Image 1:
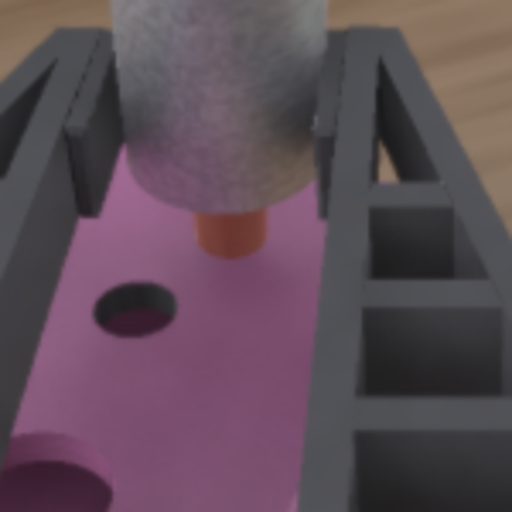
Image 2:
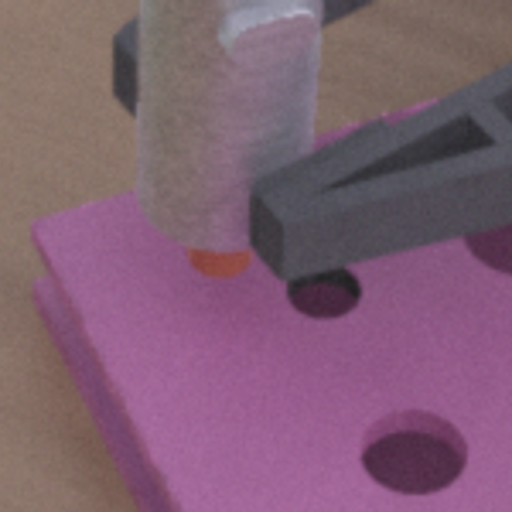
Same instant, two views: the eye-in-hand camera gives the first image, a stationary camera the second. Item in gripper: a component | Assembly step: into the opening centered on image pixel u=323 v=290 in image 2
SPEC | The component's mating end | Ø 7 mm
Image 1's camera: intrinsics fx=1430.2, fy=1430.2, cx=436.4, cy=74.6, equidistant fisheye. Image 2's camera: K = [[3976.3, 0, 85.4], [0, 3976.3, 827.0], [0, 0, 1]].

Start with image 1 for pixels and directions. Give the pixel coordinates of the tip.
(231, 235)

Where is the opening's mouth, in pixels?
(135, 309)

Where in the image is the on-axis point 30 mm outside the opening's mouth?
(95, 22)

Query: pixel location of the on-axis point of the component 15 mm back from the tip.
(223, 104)

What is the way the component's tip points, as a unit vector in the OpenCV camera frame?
[-0.04, 0.83, 0.55]

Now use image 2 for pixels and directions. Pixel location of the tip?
(219, 255)

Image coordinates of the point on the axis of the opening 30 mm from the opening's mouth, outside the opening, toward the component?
(336, 91)

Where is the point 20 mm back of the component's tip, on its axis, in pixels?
(225, 117)

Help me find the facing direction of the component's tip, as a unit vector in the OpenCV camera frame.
[0.00, 0.58, 0.82]

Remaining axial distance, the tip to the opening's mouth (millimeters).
3 mm

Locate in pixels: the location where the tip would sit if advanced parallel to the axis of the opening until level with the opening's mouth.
(219, 272)

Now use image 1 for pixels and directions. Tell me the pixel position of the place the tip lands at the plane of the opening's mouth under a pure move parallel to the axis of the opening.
(233, 258)

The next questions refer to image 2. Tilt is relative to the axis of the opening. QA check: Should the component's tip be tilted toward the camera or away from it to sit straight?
The tip should be tilted 2.2° away from the camera.

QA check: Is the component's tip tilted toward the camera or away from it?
The tip is tilted 2.2° toward the camera.

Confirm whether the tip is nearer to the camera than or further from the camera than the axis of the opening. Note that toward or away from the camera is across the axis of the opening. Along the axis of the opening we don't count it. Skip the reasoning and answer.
Further

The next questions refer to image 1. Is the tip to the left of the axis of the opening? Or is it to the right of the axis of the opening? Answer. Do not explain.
Right
